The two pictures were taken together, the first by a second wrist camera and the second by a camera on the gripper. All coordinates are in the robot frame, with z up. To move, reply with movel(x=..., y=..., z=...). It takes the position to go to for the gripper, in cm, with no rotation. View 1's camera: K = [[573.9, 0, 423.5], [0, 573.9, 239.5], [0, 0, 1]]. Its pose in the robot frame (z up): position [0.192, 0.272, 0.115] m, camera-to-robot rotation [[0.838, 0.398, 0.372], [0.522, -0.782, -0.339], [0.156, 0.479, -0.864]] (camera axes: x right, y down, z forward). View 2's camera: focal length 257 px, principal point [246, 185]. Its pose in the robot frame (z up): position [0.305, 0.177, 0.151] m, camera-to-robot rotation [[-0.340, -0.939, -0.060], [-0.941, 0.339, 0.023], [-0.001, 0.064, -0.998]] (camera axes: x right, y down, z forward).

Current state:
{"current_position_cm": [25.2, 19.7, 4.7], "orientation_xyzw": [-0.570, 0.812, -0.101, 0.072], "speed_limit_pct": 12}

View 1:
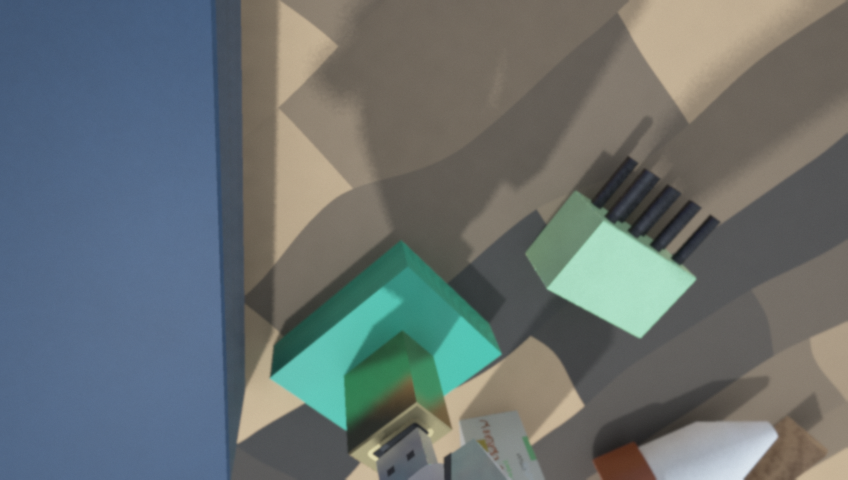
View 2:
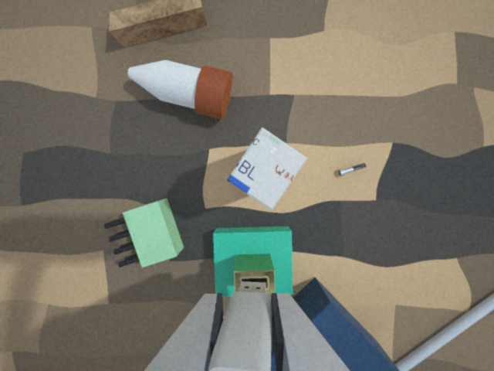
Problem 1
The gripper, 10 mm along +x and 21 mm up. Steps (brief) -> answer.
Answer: Now at [25.2, 19.7, 4.7]
Move by [1.0, 0.0, 2.1]
x: 25.2 + 1.0 = 26.2
y: 19.7 + 0.0 = 19.7
z: 4.7 + 2.1 = 6.8
Final answer: movel(x=26.2, y=19.7, z=6.8)

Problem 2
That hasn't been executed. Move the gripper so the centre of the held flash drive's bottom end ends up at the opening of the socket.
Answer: movel(x=25.2, y=19.6, z=4.5)
